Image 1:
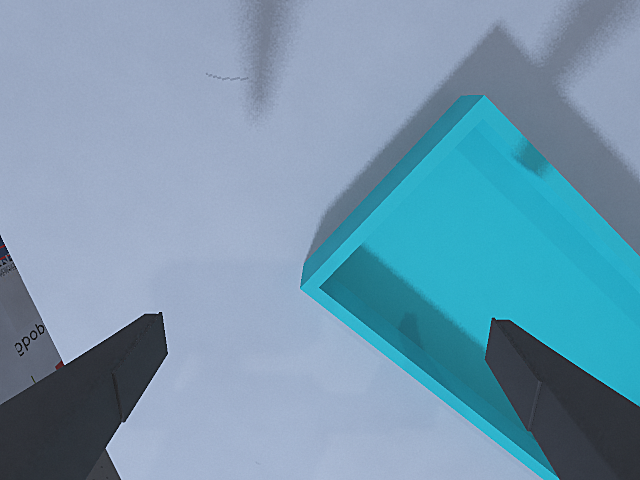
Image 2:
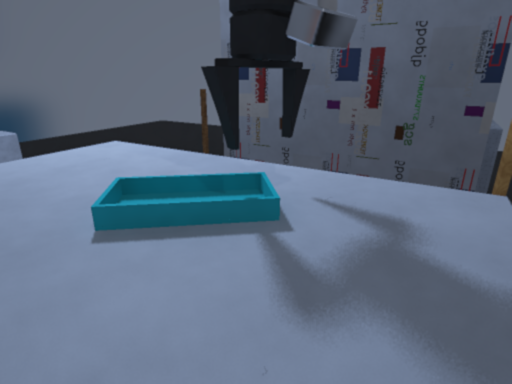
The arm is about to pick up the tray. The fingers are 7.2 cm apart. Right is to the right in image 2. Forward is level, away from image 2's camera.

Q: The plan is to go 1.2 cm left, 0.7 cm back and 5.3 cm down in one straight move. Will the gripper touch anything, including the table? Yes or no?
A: Yes
